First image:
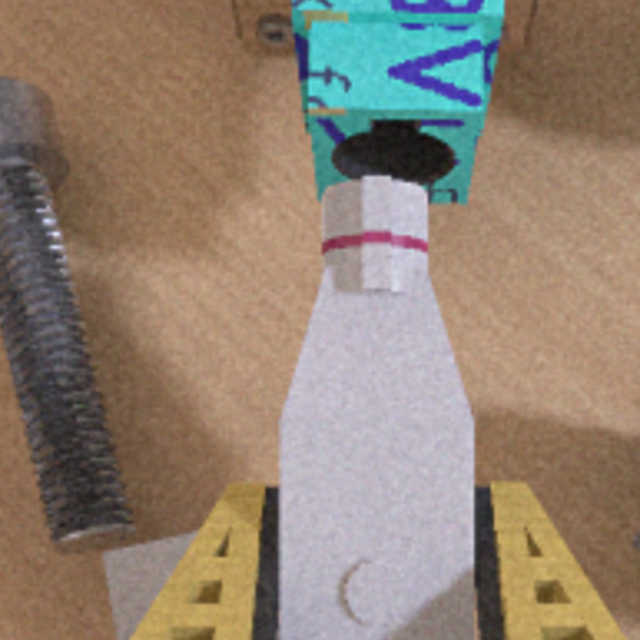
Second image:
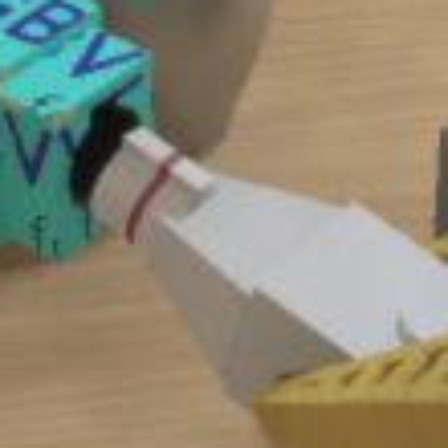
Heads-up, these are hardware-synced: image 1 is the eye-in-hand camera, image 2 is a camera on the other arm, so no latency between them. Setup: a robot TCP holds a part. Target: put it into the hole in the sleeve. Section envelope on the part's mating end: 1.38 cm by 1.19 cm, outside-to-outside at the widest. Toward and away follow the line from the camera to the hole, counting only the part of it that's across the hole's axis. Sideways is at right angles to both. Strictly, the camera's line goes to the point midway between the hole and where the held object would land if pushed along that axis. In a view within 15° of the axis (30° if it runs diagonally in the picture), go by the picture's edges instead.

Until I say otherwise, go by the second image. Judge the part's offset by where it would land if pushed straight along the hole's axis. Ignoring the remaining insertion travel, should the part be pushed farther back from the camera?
Yes.
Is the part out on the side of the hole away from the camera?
No
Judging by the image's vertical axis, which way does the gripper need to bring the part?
Up
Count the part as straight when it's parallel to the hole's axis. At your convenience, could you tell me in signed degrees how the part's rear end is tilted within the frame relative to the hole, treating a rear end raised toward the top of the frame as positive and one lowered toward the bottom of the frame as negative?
-9°
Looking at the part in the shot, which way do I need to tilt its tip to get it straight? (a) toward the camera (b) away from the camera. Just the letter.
b
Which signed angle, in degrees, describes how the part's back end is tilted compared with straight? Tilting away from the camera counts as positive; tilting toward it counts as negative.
+11°
